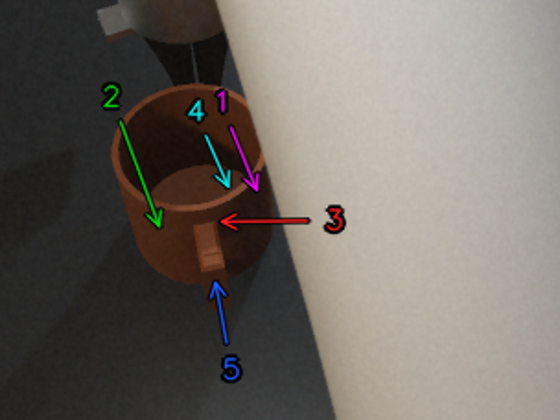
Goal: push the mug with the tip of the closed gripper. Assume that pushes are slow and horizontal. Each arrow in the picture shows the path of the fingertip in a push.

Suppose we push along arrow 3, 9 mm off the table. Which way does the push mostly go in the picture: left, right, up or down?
left

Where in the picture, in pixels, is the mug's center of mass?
[200, 200]

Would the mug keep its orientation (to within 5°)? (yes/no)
yes
